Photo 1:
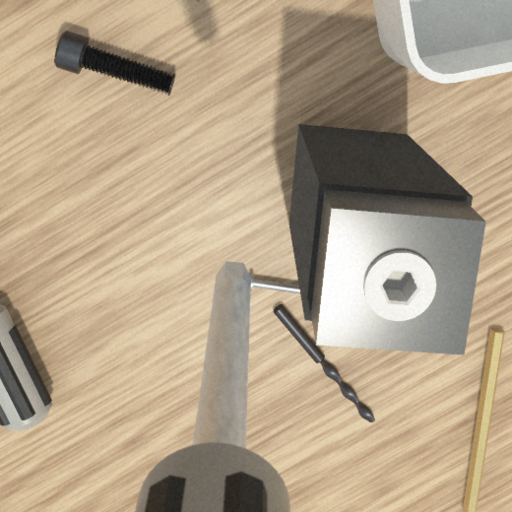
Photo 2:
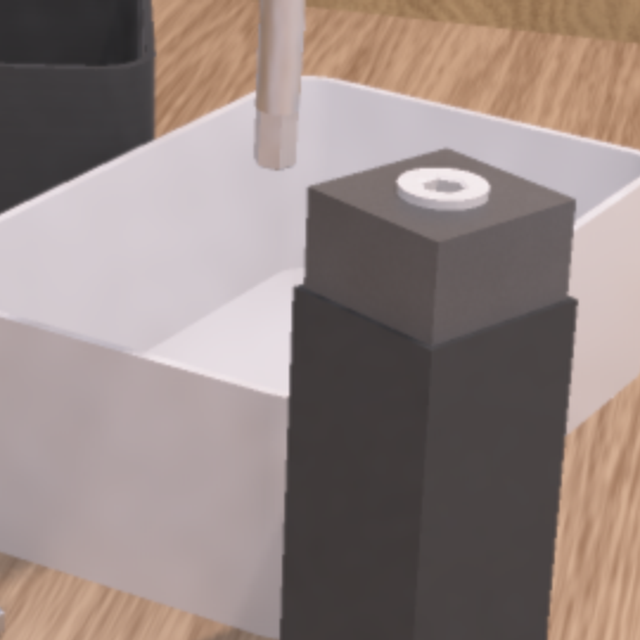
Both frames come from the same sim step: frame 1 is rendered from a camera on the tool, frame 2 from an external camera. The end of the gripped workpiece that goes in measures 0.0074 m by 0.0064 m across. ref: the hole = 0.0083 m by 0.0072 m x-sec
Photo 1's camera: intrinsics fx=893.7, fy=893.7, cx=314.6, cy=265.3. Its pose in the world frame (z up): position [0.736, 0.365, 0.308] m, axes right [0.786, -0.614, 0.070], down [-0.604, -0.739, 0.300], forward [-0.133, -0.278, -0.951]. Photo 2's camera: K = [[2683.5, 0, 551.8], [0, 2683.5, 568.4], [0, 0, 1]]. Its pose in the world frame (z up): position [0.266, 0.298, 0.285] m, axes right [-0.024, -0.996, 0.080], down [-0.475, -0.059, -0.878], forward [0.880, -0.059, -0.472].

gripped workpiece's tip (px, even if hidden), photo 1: (233, 275)
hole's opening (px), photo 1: (400, 287)
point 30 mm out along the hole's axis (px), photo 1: (425, 336)
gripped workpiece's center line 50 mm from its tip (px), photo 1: (224, 383)
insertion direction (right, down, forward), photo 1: [-0.07, -0.30, 0.95]
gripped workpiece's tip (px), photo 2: (274, 163)
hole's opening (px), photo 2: (443, 183)
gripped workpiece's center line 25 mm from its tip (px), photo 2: (281, 20)
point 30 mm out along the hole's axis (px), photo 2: (454, 20)
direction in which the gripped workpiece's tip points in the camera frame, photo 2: [-0.10, 0.86, 0.50]
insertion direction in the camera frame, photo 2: [-0.08, 0.88, 0.47]
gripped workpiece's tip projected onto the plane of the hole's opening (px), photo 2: (272, 224)
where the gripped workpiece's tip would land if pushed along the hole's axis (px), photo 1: (234, 260)
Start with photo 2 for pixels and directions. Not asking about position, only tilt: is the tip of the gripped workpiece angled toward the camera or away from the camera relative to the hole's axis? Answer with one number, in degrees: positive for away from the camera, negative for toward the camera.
2
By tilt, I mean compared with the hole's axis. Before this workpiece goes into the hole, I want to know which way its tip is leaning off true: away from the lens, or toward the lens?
Away from the lens
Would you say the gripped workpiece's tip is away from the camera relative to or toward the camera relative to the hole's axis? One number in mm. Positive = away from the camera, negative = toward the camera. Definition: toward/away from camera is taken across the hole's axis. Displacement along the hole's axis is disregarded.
-25
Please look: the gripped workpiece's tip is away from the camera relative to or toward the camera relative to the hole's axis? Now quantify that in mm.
toward, 25 mm
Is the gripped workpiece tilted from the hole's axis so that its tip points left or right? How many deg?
left, 1 degree
